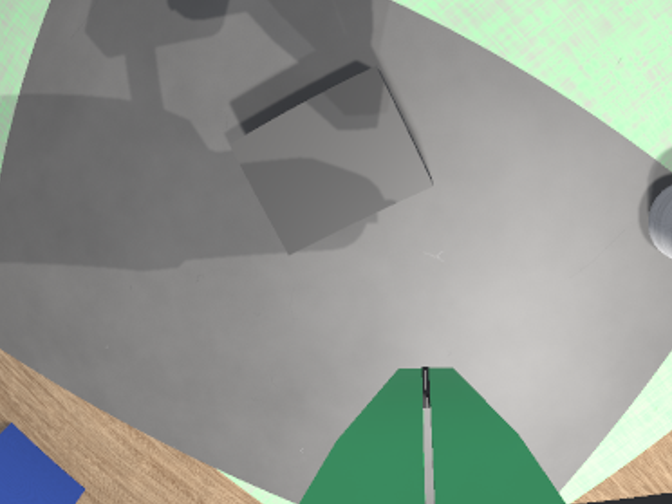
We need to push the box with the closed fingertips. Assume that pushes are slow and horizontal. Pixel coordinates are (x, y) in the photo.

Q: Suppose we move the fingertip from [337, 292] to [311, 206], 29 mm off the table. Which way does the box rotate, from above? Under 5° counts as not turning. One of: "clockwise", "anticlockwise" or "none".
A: clockwise
